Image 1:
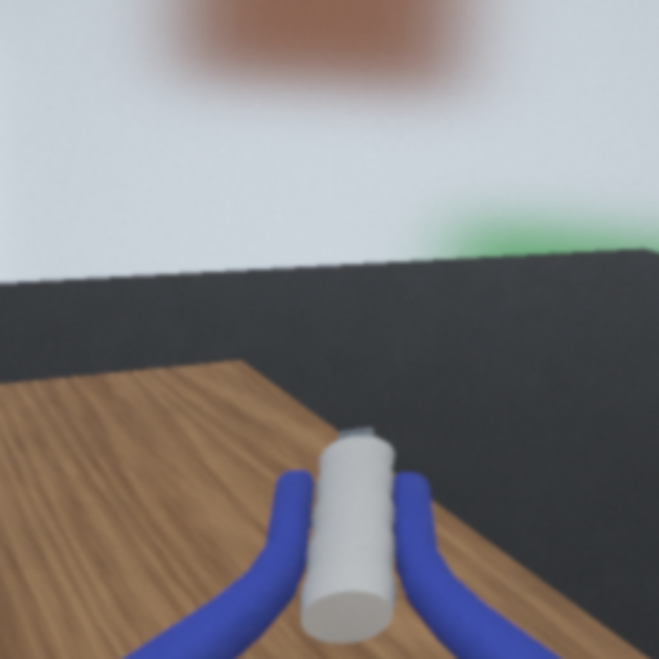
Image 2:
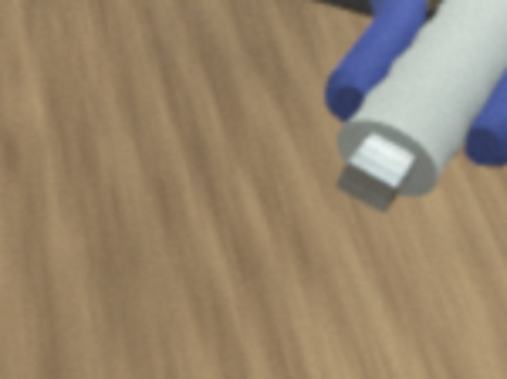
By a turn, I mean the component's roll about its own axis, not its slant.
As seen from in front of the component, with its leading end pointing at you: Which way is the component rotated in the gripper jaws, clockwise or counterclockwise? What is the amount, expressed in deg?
Clockwise, 12°
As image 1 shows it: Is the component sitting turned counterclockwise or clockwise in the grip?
Counterclockwise
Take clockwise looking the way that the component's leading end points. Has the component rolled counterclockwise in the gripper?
Yes
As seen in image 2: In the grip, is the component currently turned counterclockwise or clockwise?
Clockwise
